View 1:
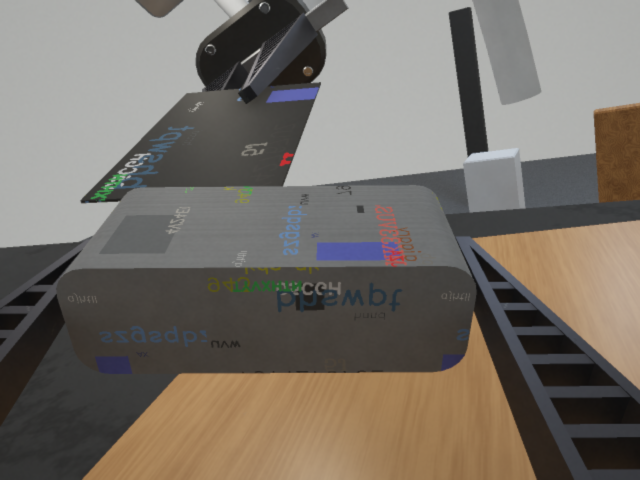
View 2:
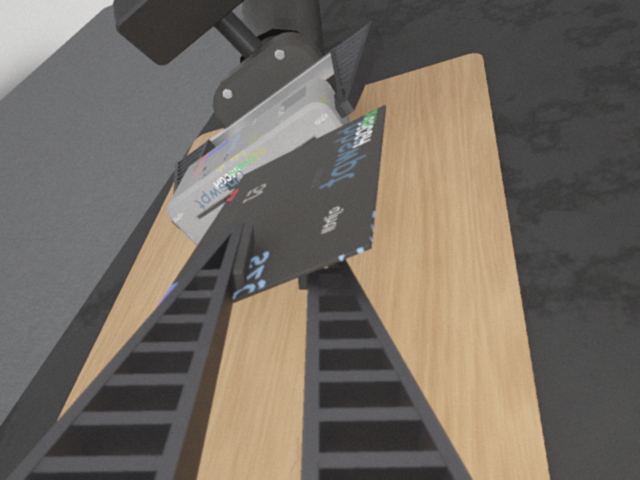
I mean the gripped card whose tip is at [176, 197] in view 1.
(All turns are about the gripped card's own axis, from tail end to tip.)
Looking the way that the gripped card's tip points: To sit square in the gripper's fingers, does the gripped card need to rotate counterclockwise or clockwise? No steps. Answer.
clockwise

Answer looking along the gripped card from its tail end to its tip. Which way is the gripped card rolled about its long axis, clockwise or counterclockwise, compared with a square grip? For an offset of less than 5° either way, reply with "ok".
counterclockwise

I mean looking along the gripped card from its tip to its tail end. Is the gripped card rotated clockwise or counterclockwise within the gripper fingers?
clockwise

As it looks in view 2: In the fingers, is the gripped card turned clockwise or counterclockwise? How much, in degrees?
counterclockwise, 28°
